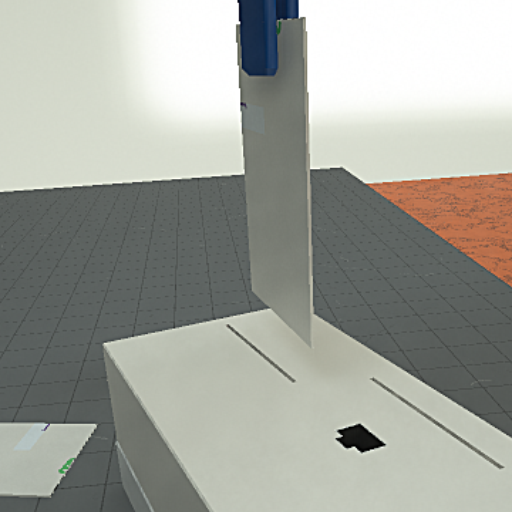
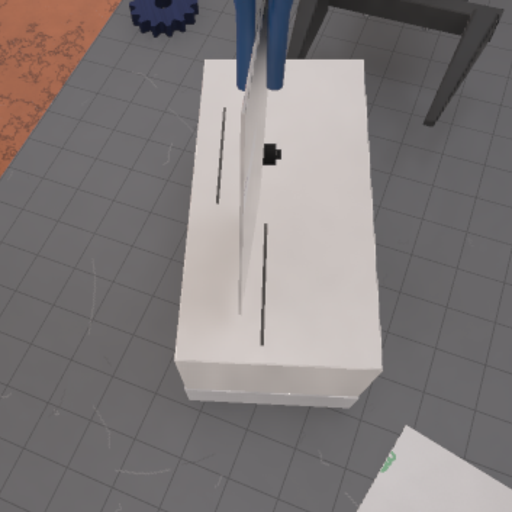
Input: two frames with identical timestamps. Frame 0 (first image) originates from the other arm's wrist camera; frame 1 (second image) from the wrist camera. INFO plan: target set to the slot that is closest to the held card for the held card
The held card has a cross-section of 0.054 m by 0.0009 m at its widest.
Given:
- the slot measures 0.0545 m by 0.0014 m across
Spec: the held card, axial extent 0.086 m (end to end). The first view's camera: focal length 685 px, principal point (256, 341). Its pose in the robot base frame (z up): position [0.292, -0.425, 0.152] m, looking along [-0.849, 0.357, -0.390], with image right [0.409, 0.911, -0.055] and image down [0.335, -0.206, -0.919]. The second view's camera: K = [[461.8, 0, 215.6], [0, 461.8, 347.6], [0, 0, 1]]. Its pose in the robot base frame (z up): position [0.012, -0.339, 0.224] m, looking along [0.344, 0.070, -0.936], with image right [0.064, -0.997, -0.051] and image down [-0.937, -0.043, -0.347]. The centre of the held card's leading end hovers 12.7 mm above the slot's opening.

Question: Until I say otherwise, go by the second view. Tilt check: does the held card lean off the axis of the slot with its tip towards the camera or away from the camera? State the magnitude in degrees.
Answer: 1 degree towards

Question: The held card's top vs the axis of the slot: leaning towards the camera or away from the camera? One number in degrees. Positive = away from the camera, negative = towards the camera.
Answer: 1

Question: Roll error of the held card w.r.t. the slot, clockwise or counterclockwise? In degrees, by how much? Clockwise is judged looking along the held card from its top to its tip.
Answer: 6 degrees clockwise
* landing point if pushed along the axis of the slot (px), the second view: (249, 268)
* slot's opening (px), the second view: (264, 281)
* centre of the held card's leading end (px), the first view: (279, 316)
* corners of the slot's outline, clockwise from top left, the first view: (225, 325), (229, 325), (295, 380), (291, 381)
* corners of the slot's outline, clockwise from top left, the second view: (264, 225), (267, 225), (263, 343), (260, 343)
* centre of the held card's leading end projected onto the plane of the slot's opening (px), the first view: (281, 352)

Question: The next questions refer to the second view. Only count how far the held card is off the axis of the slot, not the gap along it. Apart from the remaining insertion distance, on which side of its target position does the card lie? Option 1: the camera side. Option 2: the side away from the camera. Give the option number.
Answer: 2

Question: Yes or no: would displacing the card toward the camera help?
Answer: Yes
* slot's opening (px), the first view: (257, 350)

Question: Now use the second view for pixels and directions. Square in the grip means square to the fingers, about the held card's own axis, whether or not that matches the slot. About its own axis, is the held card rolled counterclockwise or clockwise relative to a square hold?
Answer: clockwise
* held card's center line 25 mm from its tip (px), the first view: (276, 241)
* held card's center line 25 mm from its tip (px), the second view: (252, 208)
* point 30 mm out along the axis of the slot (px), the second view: (268, 238)
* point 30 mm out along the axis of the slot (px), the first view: (252, 263)
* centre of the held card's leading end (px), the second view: (250, 250)
